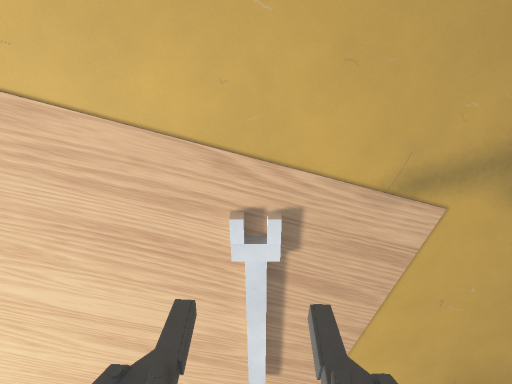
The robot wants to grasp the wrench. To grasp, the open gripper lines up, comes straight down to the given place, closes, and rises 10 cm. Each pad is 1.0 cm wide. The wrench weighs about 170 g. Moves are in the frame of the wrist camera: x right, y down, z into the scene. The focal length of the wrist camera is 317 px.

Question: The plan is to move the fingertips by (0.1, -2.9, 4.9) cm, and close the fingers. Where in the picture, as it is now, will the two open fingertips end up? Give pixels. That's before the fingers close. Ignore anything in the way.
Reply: (213, 231) and (297, 234)

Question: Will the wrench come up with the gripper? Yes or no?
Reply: Yes
